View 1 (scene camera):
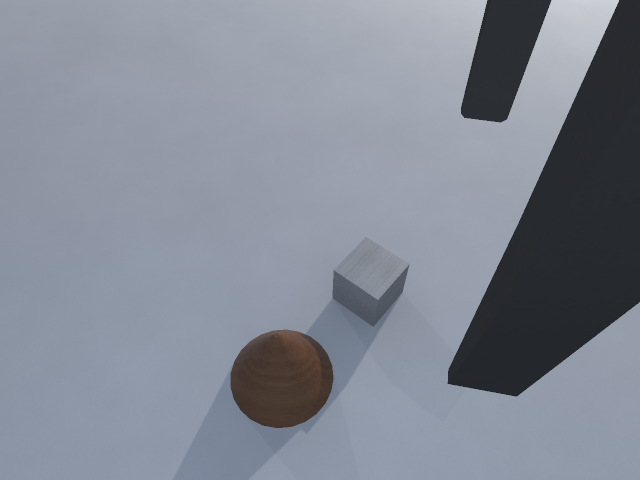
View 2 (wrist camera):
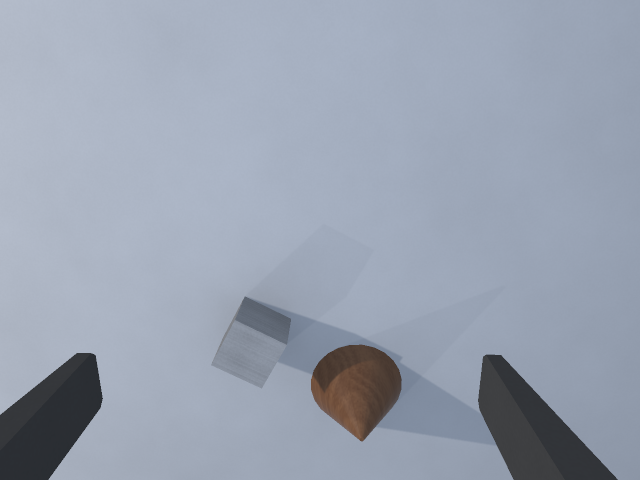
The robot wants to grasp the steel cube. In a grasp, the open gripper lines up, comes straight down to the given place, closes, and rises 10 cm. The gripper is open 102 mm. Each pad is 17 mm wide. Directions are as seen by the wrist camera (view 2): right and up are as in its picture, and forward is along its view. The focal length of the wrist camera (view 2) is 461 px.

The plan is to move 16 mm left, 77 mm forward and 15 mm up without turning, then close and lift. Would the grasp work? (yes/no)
no
